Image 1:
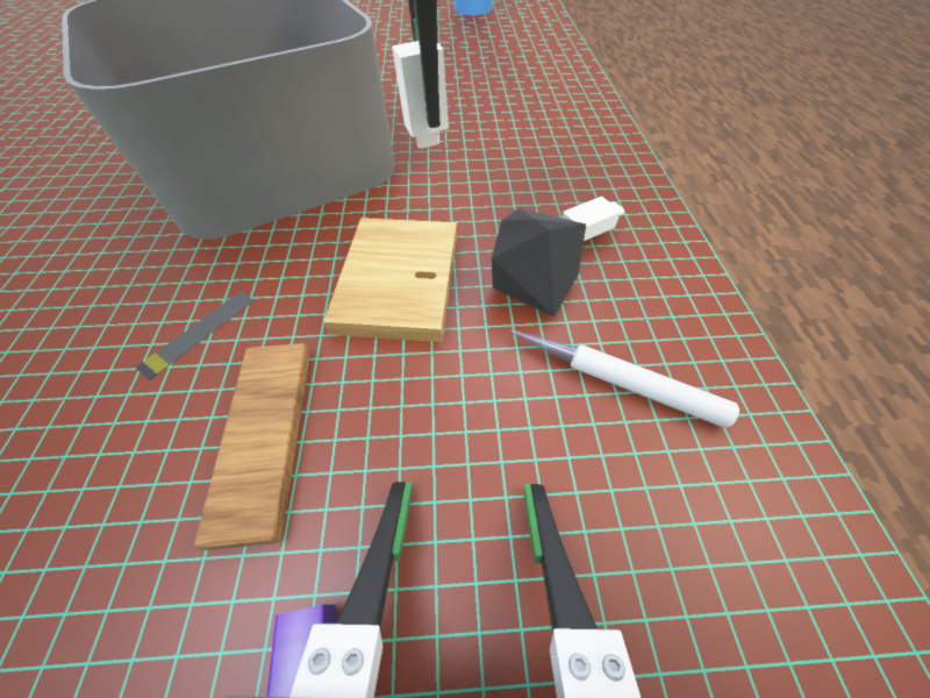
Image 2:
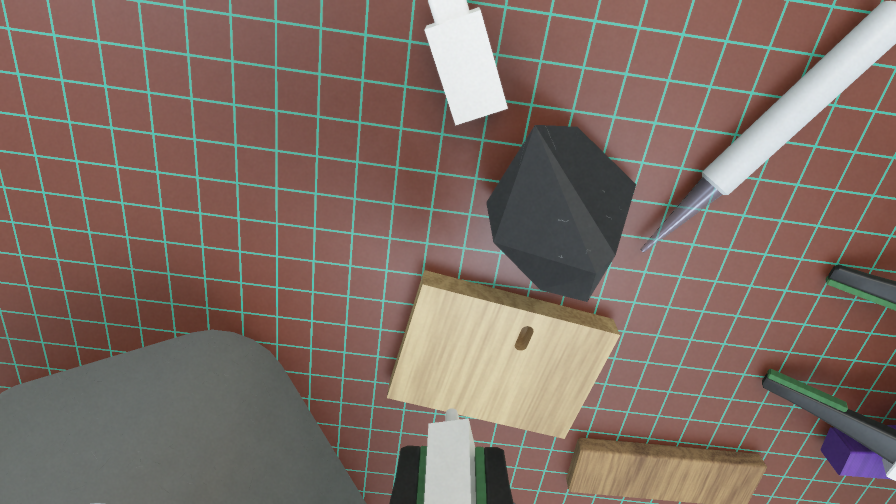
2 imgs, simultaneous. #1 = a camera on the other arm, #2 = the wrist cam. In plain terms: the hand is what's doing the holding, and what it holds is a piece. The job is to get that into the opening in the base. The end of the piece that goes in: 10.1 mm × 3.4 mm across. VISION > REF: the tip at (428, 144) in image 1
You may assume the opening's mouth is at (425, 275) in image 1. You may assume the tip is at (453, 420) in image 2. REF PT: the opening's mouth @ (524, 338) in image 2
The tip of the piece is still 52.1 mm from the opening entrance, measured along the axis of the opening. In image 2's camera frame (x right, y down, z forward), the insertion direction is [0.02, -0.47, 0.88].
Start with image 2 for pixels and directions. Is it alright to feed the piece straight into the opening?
No. Turn the piece 27 degrees clockwise, as seen from its tail end. Move the piece 25 mm to the right and 12 mm further from the camera. Then slide it straight in.
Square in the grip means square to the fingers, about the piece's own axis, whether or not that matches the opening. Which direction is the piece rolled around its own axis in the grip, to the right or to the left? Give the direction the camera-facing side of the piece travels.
Left
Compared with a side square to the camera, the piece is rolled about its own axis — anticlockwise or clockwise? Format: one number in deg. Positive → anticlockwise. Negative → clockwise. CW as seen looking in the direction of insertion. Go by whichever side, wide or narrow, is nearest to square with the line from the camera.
10
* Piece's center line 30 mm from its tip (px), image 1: (419, 64)
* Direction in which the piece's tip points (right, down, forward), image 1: [0.04, 0.54, 0.84]
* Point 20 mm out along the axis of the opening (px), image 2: (530, 373)
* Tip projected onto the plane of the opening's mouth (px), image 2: (454, 315)
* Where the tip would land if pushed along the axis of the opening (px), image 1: (436, 239)
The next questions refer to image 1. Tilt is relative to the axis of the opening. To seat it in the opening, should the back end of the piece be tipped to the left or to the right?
right
